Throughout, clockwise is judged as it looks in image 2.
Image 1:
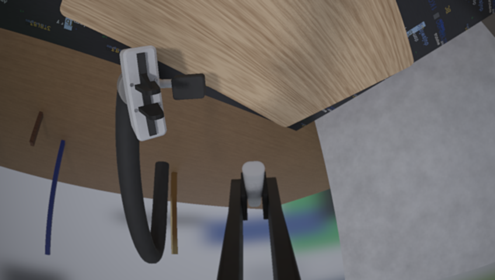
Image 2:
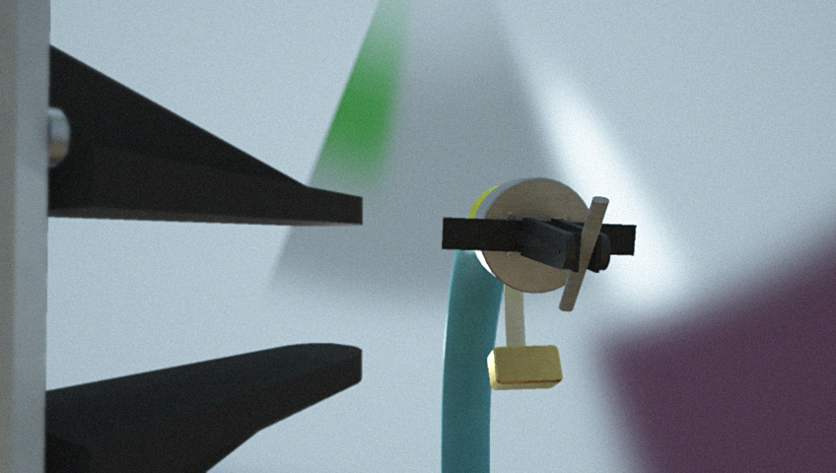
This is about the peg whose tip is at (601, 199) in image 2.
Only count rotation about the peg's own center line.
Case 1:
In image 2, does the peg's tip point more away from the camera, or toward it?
toward
